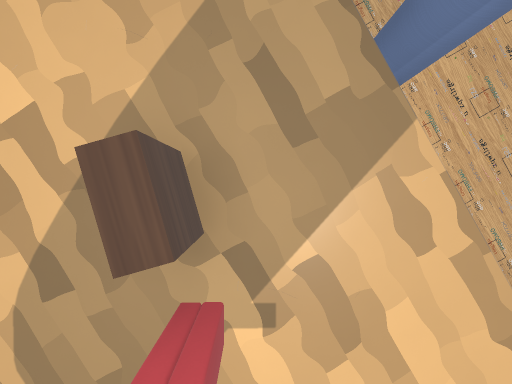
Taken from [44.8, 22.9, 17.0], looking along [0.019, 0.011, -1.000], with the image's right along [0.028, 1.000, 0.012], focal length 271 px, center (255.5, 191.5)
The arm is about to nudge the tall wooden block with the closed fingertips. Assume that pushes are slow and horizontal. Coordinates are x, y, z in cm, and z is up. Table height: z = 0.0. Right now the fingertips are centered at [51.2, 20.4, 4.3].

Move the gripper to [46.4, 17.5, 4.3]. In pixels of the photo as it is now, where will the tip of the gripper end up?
[137, 224]

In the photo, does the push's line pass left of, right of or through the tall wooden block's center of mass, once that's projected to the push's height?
Left of it

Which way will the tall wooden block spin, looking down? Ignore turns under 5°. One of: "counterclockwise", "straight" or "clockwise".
clockwise

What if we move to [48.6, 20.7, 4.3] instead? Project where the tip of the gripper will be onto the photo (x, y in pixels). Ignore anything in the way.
[208, 268]

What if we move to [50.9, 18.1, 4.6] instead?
[152, 321]

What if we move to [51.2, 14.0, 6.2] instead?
[34, 352]

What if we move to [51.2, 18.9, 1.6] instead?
[184, 300]

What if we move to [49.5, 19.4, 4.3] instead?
[179, 289]

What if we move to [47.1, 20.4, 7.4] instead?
[182, 253]
